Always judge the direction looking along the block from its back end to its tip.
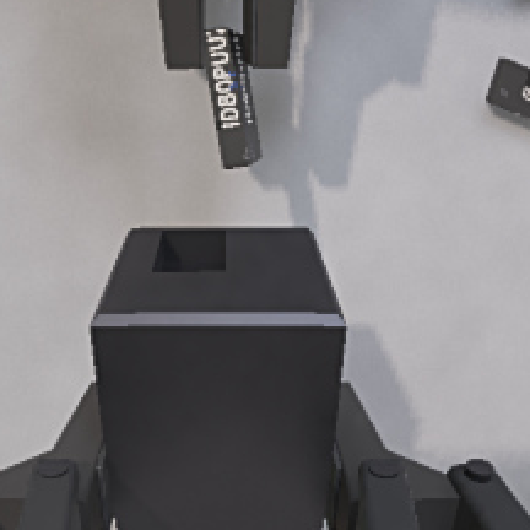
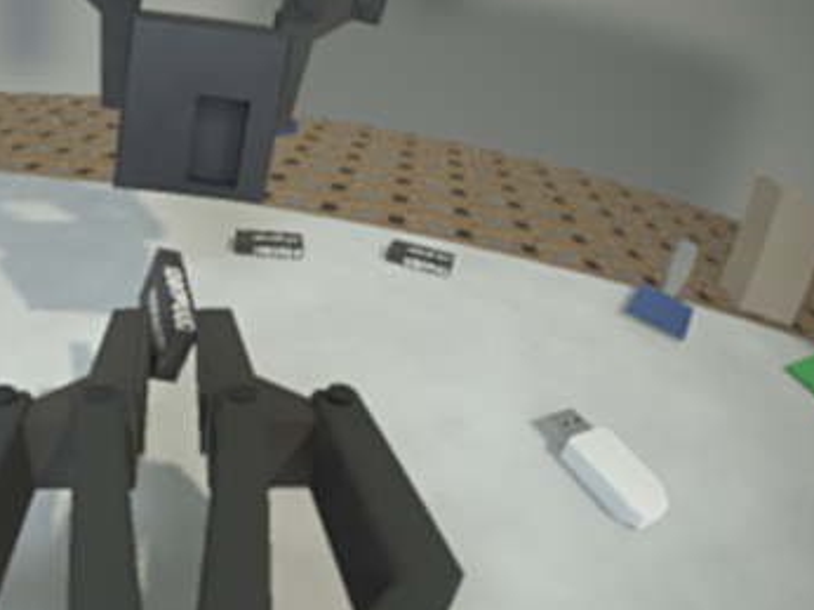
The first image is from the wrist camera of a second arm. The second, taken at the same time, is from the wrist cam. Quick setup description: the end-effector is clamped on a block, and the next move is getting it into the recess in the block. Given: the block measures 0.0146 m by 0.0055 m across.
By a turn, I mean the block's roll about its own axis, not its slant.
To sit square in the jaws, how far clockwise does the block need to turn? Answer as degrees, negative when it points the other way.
-20
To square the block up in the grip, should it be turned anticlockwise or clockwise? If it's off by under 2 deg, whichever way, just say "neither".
anticlockwise
